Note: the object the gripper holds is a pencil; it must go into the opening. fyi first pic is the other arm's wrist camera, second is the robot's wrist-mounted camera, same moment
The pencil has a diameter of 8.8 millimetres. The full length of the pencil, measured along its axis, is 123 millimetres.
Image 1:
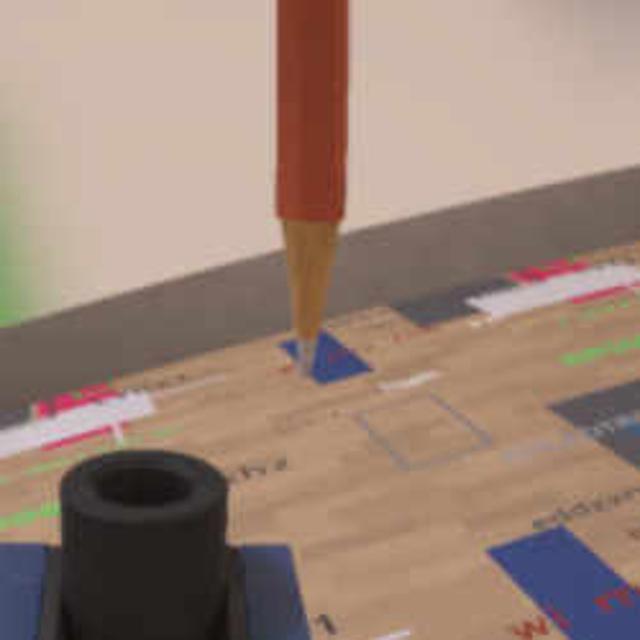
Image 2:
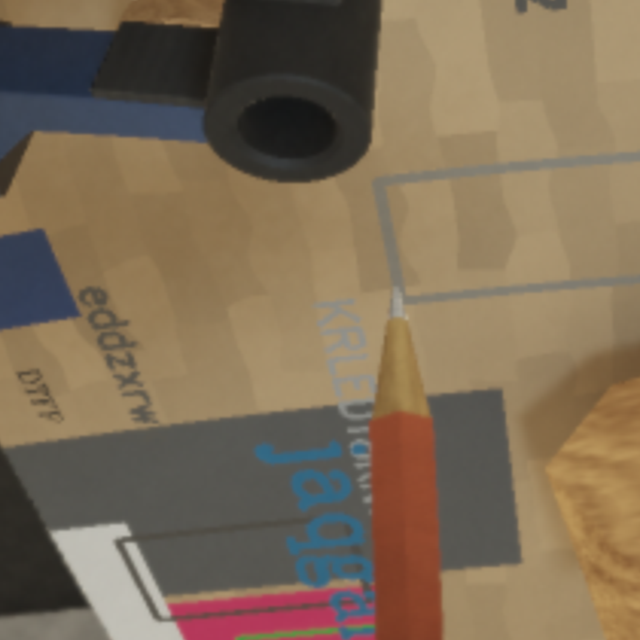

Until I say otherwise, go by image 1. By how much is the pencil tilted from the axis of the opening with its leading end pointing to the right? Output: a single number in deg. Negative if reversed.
1
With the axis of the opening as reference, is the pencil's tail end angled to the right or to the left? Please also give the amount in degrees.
1° left
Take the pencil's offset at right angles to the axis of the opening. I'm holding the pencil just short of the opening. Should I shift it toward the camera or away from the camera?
I should shift it toward the camera.
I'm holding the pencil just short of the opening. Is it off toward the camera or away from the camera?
It's off away from the camera.
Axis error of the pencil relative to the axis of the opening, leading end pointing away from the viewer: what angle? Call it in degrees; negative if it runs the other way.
-5
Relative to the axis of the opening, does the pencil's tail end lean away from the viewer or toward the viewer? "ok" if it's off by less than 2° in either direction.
away
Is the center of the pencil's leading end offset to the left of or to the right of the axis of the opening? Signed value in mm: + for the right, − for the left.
19
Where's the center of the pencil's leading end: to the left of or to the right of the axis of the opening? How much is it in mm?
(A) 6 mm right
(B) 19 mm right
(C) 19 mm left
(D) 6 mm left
B
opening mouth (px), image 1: (143, 481)
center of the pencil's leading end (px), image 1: (305, 377)
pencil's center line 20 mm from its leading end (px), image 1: (310, 220)
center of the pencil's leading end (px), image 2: (395, 289)
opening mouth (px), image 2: (286, 133)
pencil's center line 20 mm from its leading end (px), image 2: (401, 426)
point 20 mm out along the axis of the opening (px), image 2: (270, 269)
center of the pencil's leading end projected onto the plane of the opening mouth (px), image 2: (398, 235)
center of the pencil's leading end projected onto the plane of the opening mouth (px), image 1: (301, 440)
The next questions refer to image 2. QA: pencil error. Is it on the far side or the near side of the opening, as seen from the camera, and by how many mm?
Far side, 19 mm
